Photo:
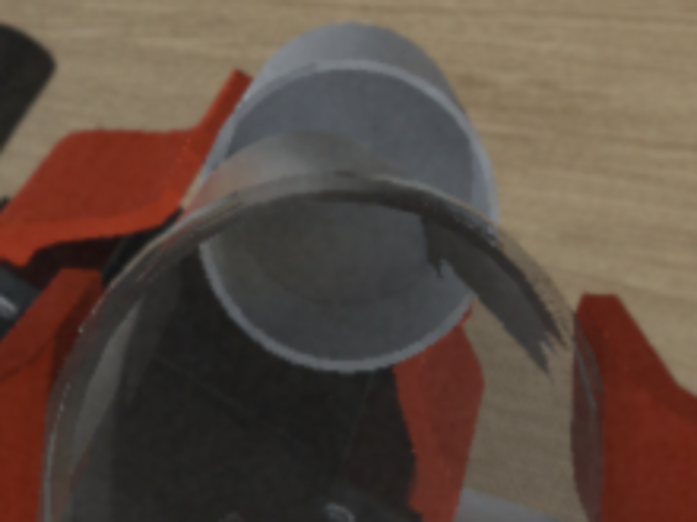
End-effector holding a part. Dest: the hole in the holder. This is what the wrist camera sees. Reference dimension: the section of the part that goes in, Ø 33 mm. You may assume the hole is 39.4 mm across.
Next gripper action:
Swing the part's rear end 6° left, pivoting on its leading end. Move the part 5.0 mm right and 3.4 mm to the near side. Then slide it straight in.
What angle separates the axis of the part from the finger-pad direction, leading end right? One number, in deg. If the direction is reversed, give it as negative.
-6
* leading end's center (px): (305, 262)
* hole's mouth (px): (347, 213)
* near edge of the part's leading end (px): (318, 130)
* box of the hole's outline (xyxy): [206, 70, 488, 359]
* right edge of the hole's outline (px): (488, 226)
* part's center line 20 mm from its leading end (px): (314, 332)
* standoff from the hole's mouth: 10.3 mm
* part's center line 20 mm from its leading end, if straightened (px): (294, 333)
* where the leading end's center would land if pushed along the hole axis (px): (309, 234)
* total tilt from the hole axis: 6°
